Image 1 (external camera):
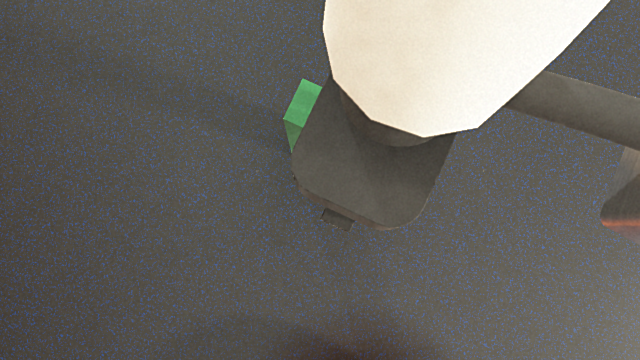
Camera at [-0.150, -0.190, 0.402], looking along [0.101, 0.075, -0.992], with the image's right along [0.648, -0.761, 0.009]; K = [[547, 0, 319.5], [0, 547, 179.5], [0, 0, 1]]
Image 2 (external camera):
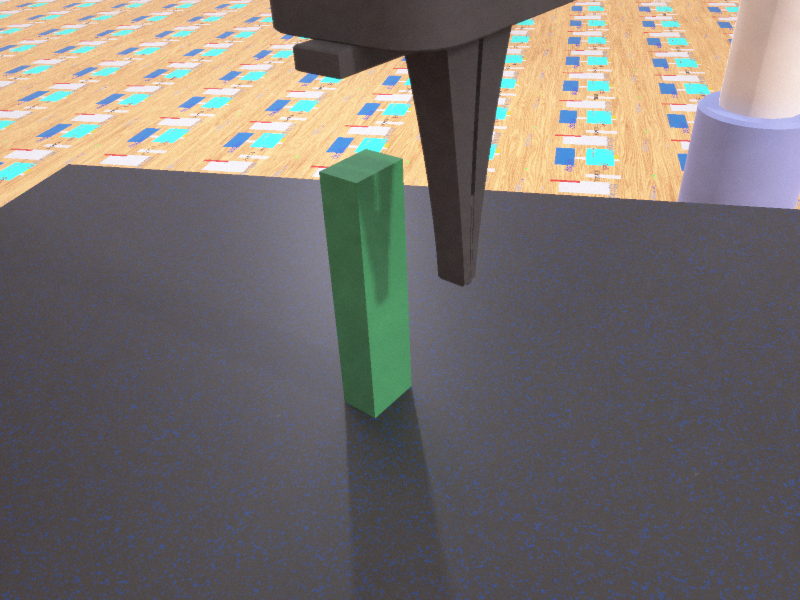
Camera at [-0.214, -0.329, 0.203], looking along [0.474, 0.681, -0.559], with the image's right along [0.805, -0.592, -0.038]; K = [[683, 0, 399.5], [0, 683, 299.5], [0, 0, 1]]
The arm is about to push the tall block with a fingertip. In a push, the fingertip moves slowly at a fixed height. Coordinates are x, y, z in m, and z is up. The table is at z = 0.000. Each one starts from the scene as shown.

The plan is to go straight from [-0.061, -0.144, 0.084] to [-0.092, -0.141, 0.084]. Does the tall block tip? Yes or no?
Yes

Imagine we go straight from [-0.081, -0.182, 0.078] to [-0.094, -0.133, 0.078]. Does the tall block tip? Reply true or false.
true
